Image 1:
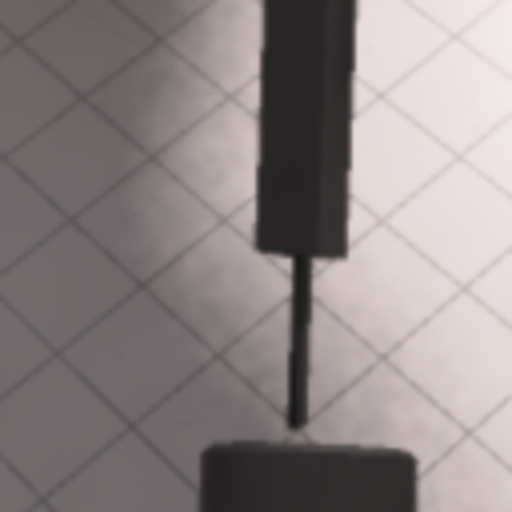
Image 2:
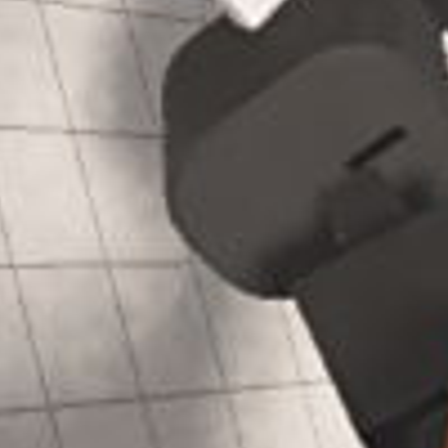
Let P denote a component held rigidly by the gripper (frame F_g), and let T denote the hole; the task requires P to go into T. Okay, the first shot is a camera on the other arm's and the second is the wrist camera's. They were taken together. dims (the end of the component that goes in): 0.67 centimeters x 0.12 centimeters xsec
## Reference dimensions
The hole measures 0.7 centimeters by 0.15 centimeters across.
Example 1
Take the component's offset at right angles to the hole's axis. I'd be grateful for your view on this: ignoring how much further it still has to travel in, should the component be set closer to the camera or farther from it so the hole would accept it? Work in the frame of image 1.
closer

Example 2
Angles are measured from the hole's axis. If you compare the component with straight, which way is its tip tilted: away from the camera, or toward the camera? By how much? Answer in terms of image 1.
Away from the camera, 10 degrees
